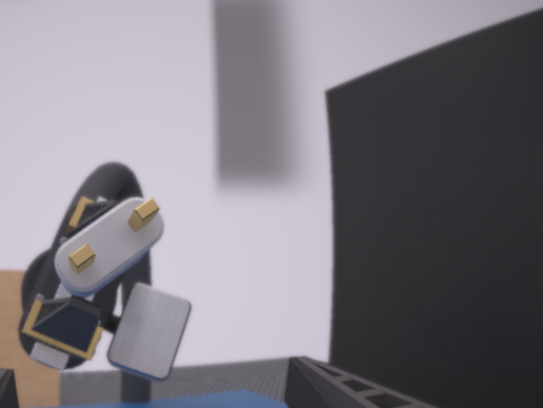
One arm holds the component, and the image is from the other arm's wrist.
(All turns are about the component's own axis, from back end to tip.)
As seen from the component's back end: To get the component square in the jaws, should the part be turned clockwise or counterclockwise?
Clockwise
